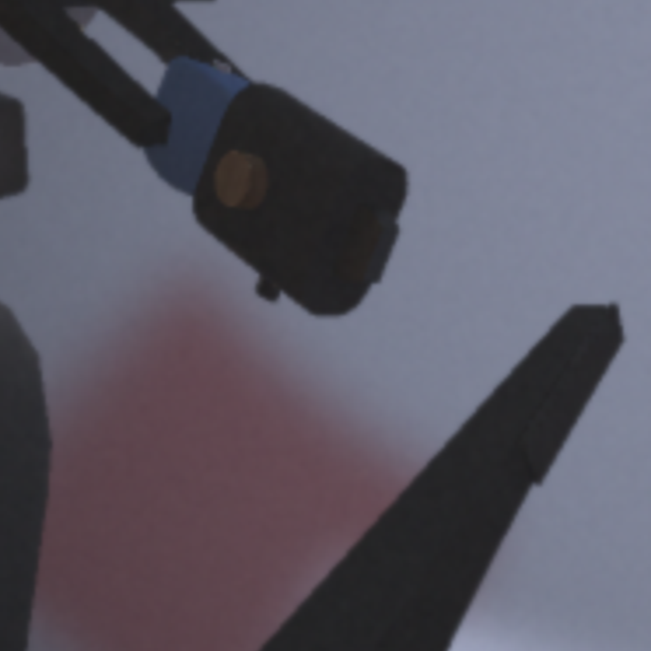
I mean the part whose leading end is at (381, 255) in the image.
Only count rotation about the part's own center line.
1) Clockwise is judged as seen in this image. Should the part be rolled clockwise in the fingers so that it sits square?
No
